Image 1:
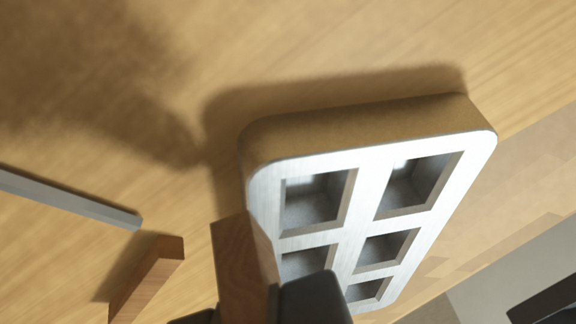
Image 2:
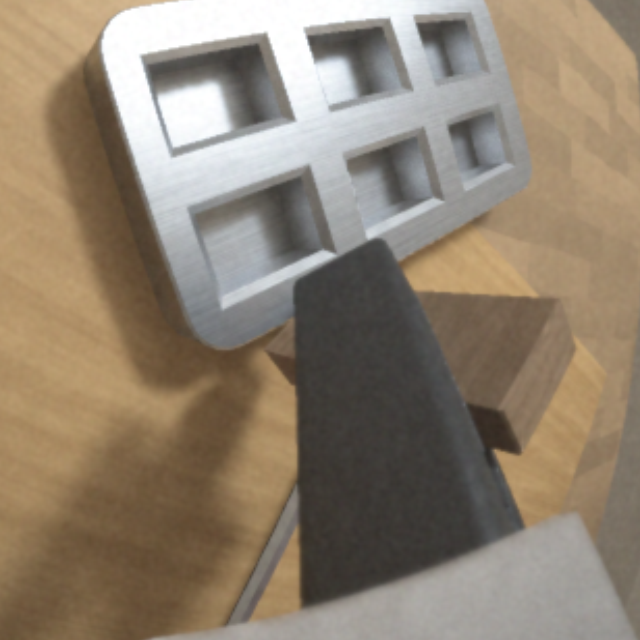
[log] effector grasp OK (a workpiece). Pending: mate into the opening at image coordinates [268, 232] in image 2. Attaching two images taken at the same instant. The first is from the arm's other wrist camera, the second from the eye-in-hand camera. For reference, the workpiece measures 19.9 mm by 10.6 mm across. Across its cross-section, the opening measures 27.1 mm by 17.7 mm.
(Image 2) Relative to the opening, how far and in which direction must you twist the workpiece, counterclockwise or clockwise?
Twist it 18° clockwise.
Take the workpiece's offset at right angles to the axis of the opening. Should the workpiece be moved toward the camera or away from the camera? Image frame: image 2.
toward the camera
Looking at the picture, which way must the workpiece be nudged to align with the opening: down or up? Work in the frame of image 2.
Up
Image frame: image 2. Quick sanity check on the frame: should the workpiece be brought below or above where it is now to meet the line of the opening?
Above
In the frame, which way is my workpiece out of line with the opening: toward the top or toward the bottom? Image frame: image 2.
bottom
